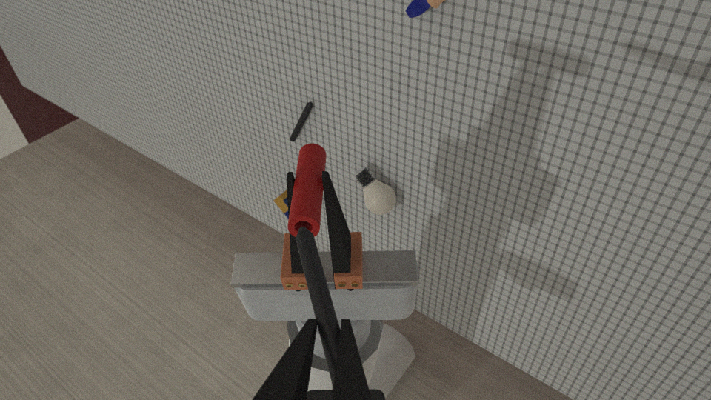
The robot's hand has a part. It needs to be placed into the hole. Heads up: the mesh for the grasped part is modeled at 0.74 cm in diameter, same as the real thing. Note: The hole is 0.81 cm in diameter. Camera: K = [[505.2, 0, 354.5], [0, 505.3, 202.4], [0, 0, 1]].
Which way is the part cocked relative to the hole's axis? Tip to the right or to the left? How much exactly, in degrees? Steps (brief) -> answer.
Tip at (302, 228)
50 mm back along its center line: (332, 341)
If it were straight, that would be at (288, 335)
The difference has a component of 44.8 px to the right
At about 2.96 px/mm, that's 44.8 / 2.96 = 15.1 mm
Its back end leans asin(15.1 / 50) = 18° that way, so its tip points to the left
Answer: 18° left
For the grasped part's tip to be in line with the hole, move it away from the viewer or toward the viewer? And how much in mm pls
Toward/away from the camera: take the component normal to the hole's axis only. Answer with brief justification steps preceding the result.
Tip at (302, 228), hole at (303, 228)
Gap along the axis ≈ 19.6 mm
Pushed straight in, it lands at (306, 196)
Its miss has a component of 31.8 px toward the viewer
Scale that way ≈ 1.62 px/mm
Offset = 31.8 / 1.62 = 19.6 mm
Answer: 19.6 mm away
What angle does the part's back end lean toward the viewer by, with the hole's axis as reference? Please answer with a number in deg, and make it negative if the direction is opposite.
-6
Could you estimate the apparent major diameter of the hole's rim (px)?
18
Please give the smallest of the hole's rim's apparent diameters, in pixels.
12
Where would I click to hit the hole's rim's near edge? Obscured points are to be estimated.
(304, 221)
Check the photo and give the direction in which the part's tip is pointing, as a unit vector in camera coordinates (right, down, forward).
[-0.27, -0.75, 0.60]
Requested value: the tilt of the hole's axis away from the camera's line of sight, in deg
46
